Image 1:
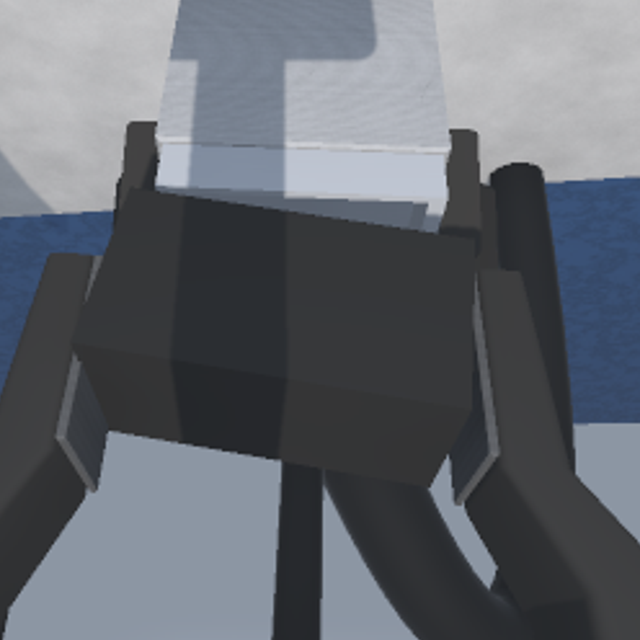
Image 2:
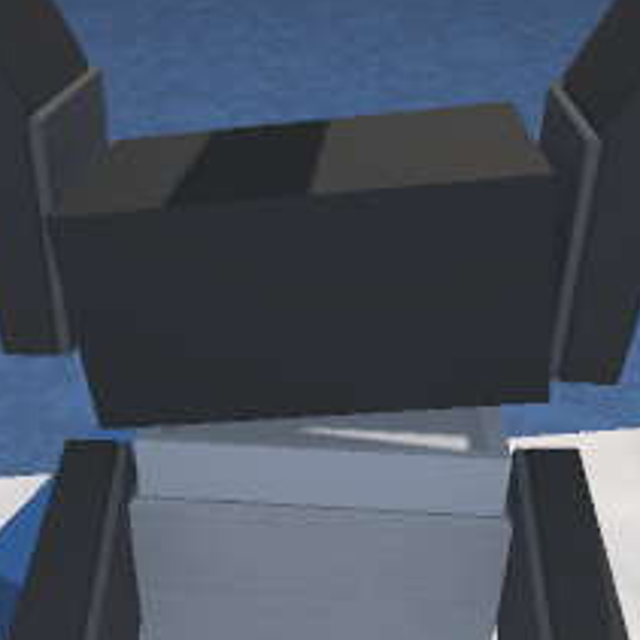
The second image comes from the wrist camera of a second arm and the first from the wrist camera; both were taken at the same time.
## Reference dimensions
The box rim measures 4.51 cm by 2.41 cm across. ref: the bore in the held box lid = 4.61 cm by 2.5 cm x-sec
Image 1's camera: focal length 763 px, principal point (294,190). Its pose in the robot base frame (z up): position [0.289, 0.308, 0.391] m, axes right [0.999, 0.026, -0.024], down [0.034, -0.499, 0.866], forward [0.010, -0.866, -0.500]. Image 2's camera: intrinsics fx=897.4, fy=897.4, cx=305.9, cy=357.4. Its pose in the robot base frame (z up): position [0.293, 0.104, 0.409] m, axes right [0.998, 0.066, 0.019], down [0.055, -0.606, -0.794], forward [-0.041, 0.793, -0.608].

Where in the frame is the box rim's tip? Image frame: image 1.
(299,235)

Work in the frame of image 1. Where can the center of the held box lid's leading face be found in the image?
(296,267)

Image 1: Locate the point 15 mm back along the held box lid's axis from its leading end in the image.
(280,350)

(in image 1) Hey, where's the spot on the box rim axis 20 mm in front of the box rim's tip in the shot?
(296,345)

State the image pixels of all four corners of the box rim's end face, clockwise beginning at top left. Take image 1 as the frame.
(155,186), (448,197), (422,277), (170,267)

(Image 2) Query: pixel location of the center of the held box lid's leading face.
(325,354)

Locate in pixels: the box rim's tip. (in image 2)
(326,395)

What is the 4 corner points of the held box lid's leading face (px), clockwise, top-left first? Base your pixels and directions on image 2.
(155,317), (513,290), (550,404), (100,431)

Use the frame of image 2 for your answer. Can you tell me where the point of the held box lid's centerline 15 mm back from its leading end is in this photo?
(312,244)

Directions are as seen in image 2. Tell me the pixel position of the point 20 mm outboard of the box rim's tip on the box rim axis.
(331,254)

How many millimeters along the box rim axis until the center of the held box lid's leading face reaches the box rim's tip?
6.2 mm

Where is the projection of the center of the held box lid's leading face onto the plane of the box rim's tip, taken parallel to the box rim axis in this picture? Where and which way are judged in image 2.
(323,395)

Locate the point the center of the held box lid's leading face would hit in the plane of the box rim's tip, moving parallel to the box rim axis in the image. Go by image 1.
(297,235)

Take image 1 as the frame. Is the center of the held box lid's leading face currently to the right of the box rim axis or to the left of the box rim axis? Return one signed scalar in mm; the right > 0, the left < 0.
-0.3

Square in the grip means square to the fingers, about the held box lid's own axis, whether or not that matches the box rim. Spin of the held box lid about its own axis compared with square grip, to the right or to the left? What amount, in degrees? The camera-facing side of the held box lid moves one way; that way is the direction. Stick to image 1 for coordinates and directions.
0 degrees

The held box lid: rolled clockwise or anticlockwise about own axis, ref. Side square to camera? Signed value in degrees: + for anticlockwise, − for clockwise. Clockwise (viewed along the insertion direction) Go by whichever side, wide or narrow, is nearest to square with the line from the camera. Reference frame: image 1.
4

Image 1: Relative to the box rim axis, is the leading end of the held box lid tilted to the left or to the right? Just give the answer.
right

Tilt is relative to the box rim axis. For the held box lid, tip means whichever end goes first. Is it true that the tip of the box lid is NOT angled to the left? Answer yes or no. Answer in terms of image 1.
yes

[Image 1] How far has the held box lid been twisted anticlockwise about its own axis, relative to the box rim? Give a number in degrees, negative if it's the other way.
0

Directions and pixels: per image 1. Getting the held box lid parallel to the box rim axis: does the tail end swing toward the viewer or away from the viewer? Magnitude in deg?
1 degree away

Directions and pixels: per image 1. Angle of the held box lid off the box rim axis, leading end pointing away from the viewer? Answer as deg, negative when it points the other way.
1
